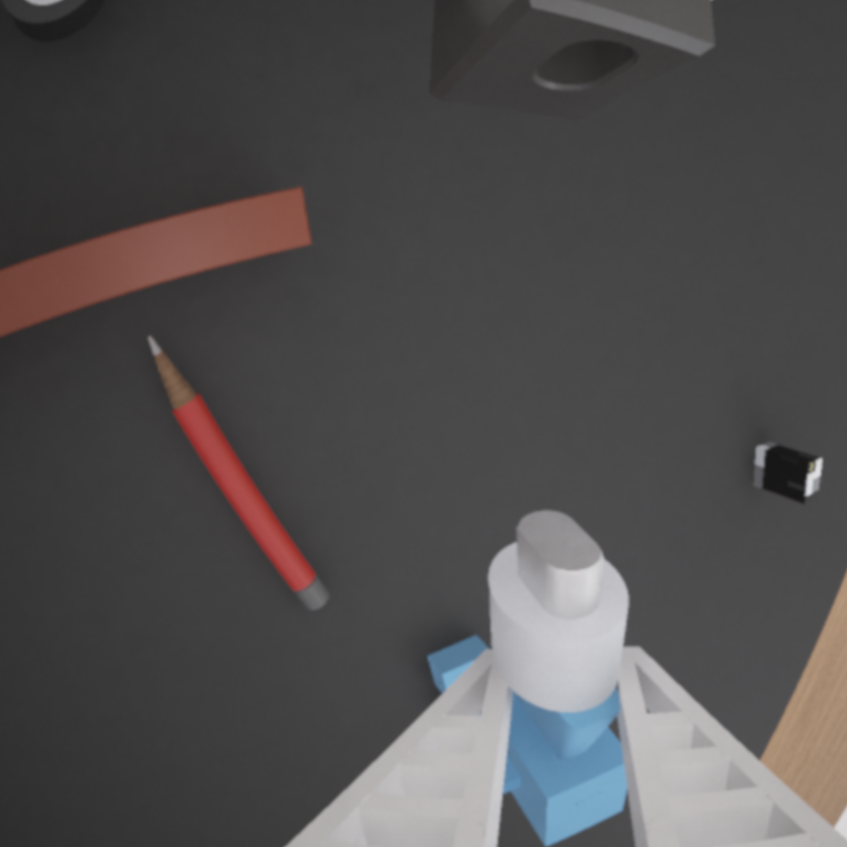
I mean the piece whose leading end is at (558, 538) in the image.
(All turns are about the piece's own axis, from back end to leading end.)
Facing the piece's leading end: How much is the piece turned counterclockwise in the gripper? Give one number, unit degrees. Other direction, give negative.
29
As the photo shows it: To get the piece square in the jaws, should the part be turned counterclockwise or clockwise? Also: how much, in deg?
Clockwise, 29°
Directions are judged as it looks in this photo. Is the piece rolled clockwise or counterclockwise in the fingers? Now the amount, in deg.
Counterclockwise, 29°
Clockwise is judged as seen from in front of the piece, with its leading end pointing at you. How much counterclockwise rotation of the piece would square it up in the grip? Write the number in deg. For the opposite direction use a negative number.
-29
